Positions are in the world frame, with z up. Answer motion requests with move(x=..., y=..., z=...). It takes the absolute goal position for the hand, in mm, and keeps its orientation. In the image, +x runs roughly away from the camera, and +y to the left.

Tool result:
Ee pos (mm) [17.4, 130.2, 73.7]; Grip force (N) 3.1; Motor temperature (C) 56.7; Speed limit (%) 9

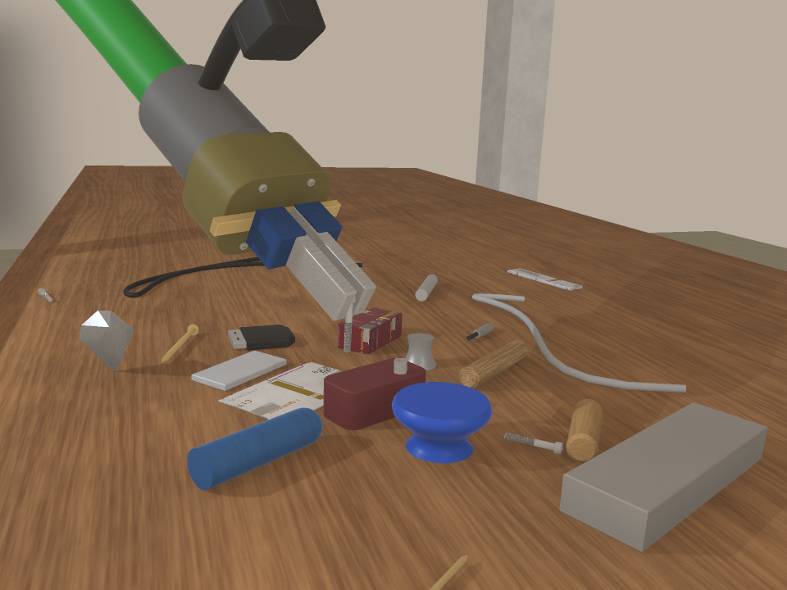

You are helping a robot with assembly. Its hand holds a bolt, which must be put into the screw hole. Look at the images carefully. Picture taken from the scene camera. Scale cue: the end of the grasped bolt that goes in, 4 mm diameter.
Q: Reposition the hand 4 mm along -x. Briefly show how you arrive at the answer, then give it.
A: Now at [17.4, 130.2, 73.7]
Move by [-4.0, 0.0, 0.0]
x: 17.4 - 4.0 = 13.4
y: 130.2 + 0.0 = 130.2
z: 73.7 + 0.0 = 73.7
Final answer: move(x=13.4, y=130.2, z=73.7)
